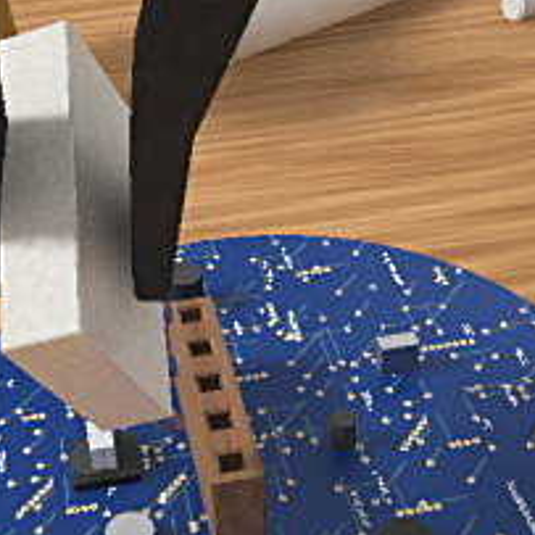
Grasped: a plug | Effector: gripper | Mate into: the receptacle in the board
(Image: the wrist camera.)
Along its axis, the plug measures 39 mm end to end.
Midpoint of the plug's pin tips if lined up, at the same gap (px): (205, 311)
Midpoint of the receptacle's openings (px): (210, 381)
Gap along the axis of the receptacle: 13.1 mm
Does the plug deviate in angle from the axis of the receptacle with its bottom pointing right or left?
Right
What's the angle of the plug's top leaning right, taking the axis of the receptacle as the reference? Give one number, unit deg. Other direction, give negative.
-18
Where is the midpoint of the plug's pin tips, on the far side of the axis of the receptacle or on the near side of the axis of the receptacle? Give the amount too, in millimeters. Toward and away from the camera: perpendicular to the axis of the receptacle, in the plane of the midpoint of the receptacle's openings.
0.5 mm to the near side
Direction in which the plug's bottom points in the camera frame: [0.35, 0.44, 0.83]
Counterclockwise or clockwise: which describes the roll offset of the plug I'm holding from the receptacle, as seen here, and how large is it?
Clockwise, 9°.
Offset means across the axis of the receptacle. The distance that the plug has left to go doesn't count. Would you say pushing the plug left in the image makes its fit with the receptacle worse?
Yes
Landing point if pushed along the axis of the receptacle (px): (171, 386)
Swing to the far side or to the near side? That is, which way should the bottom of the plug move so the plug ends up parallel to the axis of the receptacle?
Near side
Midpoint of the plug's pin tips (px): (164, 317)
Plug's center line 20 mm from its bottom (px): (106, 251)
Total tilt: 30°
